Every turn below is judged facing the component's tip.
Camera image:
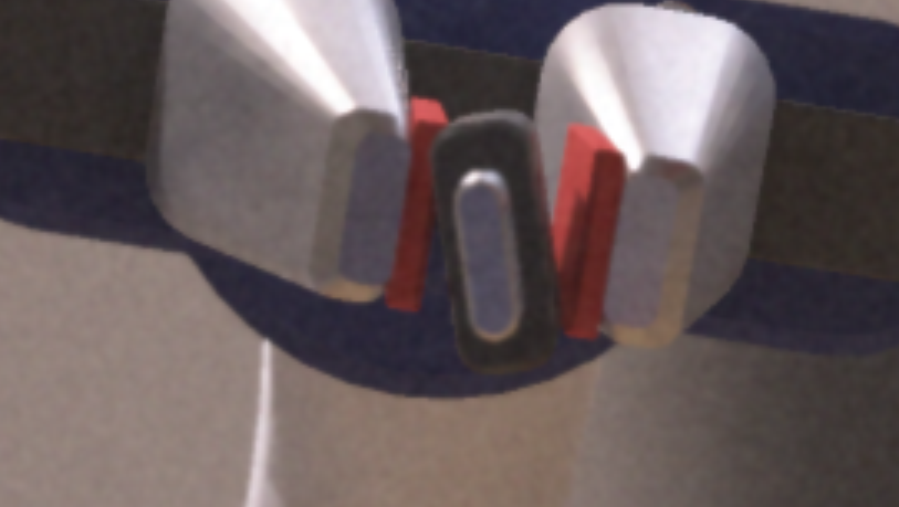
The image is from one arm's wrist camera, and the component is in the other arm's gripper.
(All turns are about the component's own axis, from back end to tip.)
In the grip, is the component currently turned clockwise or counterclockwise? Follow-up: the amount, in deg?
17.4° counterclockwise

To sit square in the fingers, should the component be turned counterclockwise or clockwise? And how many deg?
17.4° clockwise
